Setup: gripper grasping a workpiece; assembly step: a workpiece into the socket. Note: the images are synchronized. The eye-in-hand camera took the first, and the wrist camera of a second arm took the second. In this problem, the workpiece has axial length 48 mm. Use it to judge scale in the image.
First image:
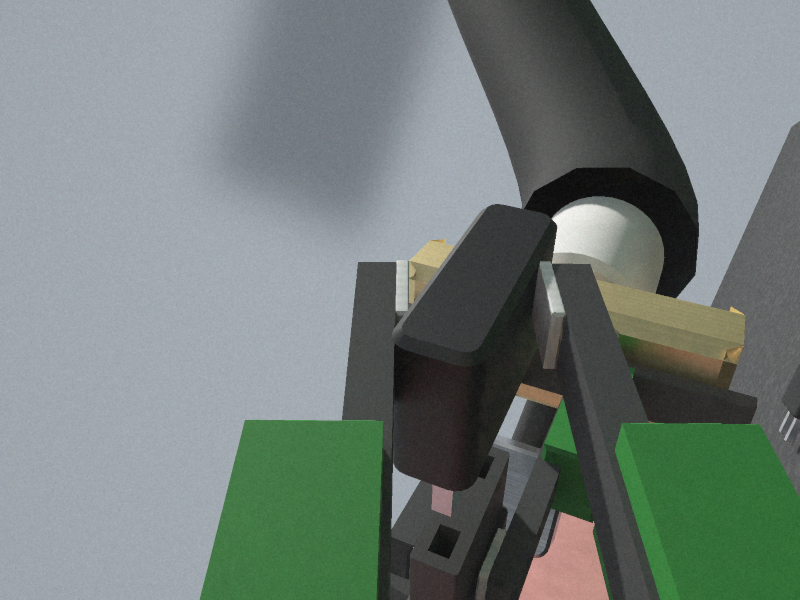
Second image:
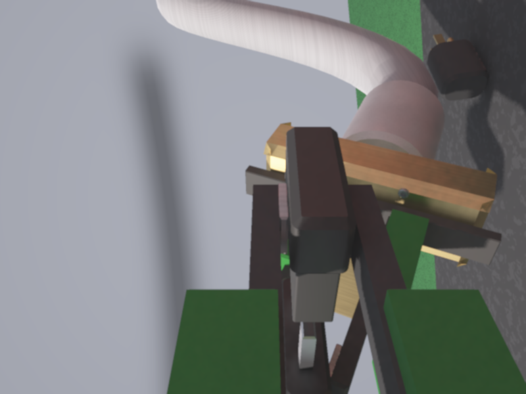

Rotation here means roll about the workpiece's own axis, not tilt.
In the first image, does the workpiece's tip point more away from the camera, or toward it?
Away

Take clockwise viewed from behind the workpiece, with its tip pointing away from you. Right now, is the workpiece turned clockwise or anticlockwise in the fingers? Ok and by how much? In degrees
Clockwise, 24°
